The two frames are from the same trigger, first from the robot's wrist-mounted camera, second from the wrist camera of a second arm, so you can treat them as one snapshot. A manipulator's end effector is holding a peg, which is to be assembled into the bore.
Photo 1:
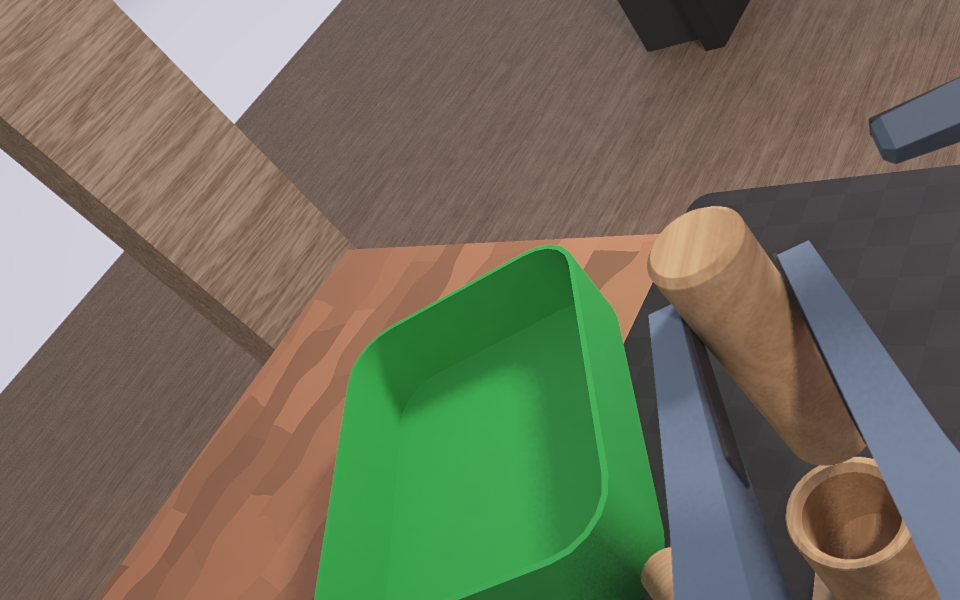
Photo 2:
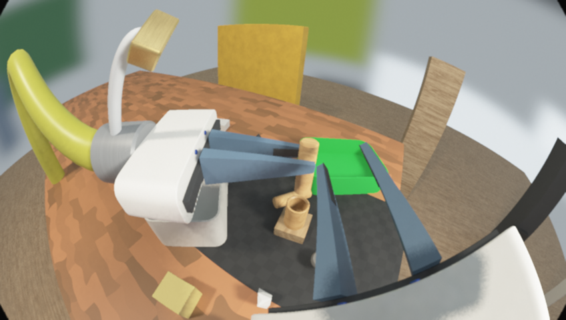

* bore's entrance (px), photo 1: [847, 510]
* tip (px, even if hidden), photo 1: [831, 430]
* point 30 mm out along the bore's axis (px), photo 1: [804, 445]
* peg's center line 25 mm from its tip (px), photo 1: [785, 368]
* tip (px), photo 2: [302, 191]
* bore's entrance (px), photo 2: [298, 203]
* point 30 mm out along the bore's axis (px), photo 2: [301, 187]
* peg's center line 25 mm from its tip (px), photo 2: [304, 174]
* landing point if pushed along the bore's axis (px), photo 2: [298, 207]
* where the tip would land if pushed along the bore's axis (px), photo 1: [876, 501]
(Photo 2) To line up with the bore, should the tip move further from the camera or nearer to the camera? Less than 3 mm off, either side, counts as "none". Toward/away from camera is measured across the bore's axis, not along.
further
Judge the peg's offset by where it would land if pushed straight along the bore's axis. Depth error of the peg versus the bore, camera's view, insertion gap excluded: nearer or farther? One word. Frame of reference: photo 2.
nearer
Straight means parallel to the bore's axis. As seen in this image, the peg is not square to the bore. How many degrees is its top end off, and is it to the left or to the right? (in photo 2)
2 degrees, to the left
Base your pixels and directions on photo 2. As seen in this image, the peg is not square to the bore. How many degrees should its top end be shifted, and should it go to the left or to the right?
2 degrees, to the right
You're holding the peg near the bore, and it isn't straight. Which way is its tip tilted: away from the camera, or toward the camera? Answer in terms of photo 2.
toward
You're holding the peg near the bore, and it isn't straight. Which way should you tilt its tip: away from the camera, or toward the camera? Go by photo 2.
away
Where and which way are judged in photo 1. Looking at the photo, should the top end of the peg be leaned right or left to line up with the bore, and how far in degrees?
Right, 3°
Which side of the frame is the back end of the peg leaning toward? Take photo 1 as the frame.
Left
